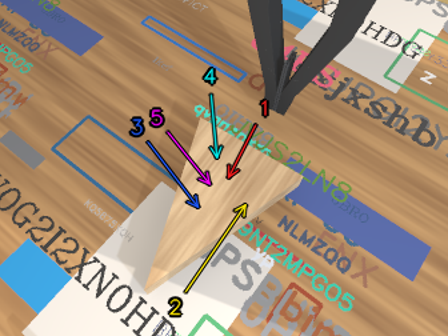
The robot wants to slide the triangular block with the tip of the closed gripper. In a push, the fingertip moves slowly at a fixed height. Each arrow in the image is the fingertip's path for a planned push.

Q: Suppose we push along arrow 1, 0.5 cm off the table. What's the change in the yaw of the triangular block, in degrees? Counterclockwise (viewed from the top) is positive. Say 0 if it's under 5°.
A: 0
